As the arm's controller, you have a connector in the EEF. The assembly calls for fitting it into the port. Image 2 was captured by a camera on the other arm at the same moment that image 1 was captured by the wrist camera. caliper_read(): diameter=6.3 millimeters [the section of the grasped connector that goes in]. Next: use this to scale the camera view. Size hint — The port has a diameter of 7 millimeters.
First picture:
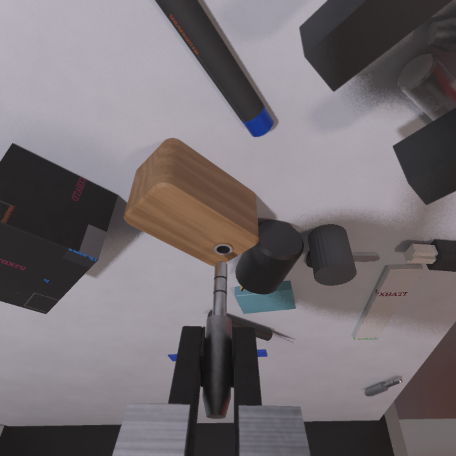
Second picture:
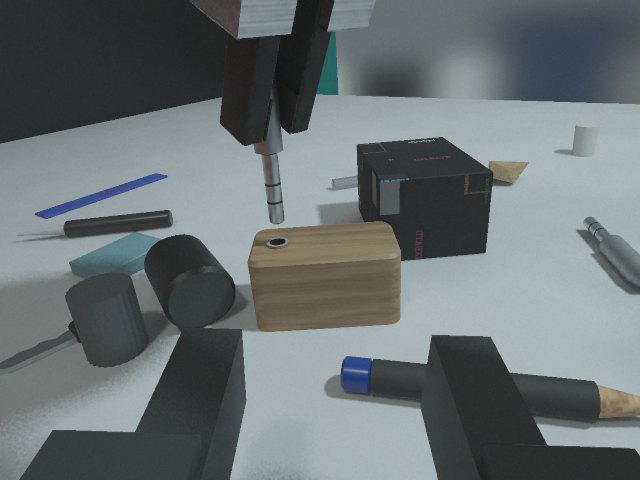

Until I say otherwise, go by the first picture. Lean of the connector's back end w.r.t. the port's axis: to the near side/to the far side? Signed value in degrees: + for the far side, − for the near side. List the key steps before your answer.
If it were straight, the connector would be seen about 56° from end-on
It's seen about 56° from end-on
Its back end leans 56 - 56 = 0°
Answer: 0
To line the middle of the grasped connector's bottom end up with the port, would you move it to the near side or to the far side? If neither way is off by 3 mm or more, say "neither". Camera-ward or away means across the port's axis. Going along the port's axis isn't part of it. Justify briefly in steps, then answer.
The first picture: tip at [221, 263], port at [223, 249]
The second picture: tip at [277, 222], port at [277, 241]
Let g be the gap along the axis, d the offset away from the first picture's camera, and s the offset to the right in the first picture
s ≈ -0.9 mm
In the first picture it looks 6.9 mm out along the axis: 0.81 g + 0.59 d = 6.9
In the second picture it looks 0.8 mm across the axis (right is positive): -0.56 d - 0.83 s = 0.8
Solving: g = 8.6 mm, d = -0.1 mm
Answer: neither
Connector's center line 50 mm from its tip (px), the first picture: [217, 366]
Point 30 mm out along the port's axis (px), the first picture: [221, 302]
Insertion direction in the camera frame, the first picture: [0.02, -0.77, 0.64]
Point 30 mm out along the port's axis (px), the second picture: [269, 172]
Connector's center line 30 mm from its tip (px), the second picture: [268, 150]
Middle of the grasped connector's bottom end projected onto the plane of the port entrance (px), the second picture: [279, 241]
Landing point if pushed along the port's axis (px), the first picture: [221, 249]
